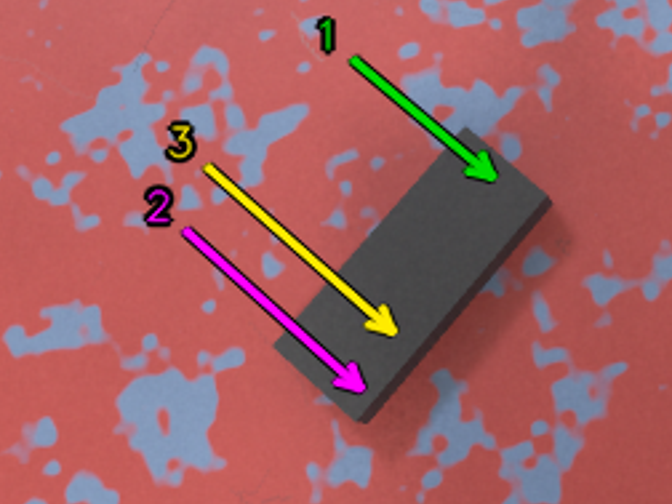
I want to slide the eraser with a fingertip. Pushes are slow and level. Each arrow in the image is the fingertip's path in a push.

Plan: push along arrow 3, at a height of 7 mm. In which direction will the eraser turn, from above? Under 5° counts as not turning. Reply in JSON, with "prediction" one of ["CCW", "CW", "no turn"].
{"prediction": "CCW"}
